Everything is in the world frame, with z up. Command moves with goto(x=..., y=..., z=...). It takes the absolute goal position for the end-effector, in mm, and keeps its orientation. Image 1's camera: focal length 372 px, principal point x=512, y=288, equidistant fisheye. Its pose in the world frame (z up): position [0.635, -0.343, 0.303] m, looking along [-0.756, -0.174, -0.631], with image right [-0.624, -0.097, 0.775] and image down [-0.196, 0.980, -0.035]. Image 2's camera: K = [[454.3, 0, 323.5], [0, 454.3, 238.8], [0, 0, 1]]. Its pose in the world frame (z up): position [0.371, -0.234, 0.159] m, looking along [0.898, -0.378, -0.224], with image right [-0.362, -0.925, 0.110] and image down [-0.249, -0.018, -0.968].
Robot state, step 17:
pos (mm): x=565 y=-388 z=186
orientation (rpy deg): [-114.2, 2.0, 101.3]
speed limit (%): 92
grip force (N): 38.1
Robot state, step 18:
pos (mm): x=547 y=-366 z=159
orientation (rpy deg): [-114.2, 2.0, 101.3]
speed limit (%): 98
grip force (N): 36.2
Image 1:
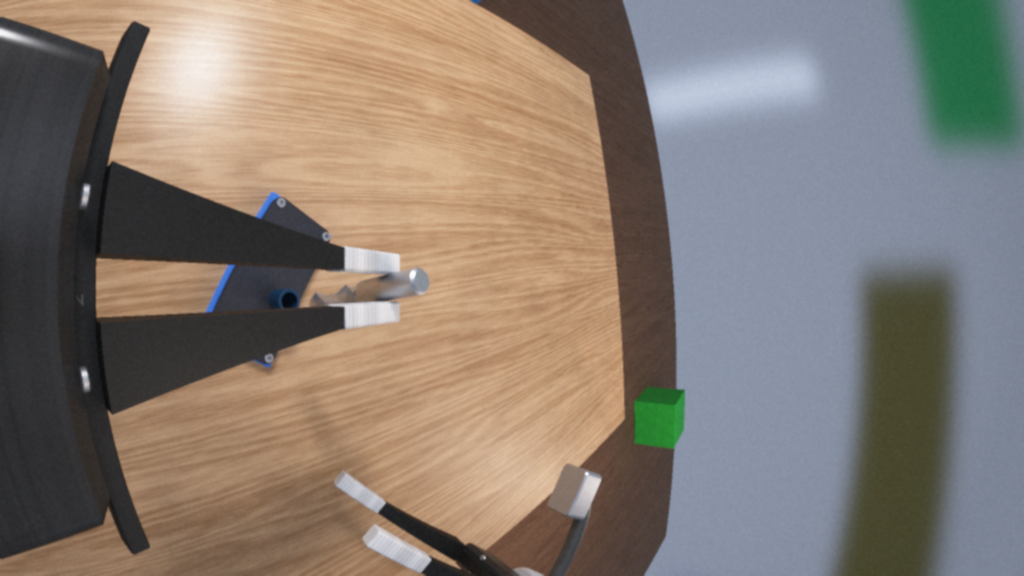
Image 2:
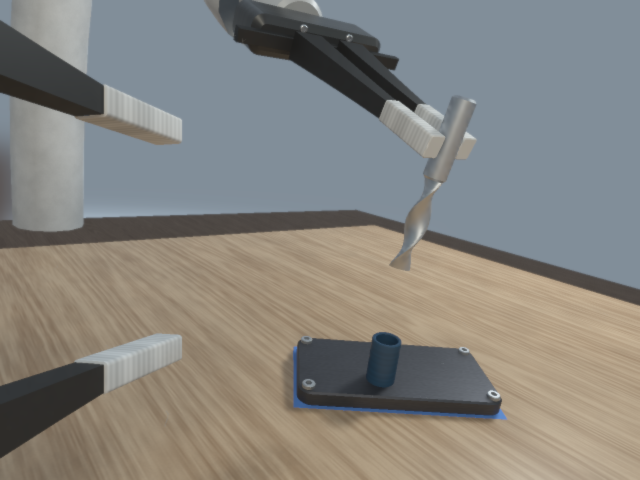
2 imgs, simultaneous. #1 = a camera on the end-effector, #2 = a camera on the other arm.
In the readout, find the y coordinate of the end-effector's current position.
-366 mm

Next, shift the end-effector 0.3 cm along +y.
goto(x=547, y=-363, z=159)
